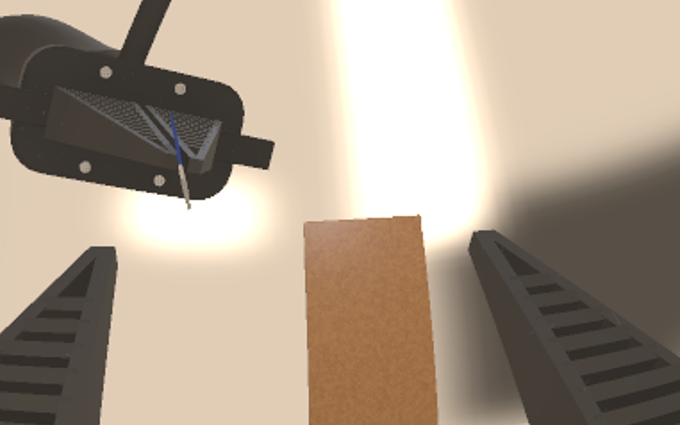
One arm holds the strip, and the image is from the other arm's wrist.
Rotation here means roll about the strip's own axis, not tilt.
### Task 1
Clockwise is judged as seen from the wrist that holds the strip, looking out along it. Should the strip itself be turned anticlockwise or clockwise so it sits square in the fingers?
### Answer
Anticlockwise
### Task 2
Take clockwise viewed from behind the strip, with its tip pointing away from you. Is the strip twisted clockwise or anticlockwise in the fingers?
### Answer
Clockwise
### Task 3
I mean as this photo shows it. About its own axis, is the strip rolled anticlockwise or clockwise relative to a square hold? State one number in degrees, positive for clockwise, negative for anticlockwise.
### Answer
-30
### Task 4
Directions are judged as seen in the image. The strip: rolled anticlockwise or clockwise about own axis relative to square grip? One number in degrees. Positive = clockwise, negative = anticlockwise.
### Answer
-30
